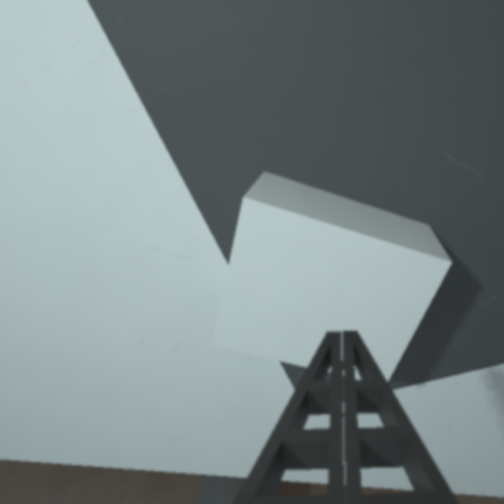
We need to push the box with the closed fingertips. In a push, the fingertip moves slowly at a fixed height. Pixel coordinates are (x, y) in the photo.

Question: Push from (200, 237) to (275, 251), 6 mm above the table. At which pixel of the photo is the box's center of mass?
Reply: (326, 281)

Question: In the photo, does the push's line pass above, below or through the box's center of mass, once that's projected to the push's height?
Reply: Through it

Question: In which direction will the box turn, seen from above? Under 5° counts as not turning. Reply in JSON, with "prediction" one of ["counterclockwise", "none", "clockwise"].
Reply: {"prediction": "none"}
